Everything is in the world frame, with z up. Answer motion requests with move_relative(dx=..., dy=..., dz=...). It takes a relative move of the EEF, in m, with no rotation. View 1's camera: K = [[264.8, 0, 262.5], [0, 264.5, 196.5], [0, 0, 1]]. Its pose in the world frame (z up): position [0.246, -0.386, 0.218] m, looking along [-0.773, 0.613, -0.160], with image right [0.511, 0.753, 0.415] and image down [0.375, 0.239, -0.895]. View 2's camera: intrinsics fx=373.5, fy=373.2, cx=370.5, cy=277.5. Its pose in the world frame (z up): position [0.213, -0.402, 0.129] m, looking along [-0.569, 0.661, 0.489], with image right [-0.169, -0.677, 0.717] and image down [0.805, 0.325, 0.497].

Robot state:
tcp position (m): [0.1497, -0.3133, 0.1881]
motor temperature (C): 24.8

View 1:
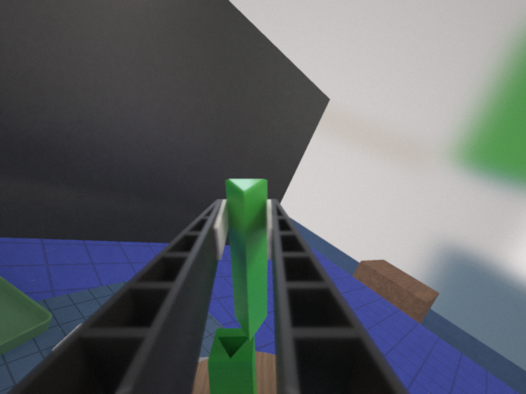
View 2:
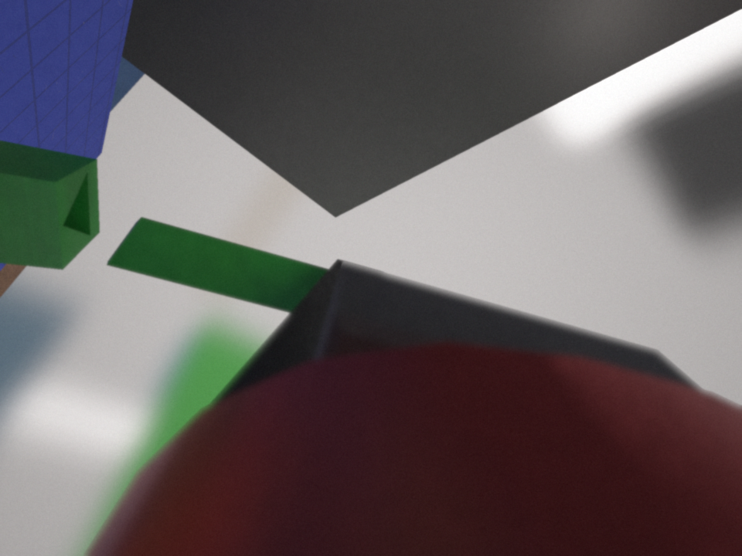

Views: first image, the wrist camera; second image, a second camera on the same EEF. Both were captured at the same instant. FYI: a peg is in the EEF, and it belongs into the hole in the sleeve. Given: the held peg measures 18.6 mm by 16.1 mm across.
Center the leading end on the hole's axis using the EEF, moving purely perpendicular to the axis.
move_relative(dx=-0.0048, dy=-0.0080, dz=-0.0046)
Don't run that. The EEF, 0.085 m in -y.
move_relative(dx=0.0000, dy=-0.0850, dz=0.0000)
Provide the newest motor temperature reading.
24.8 C
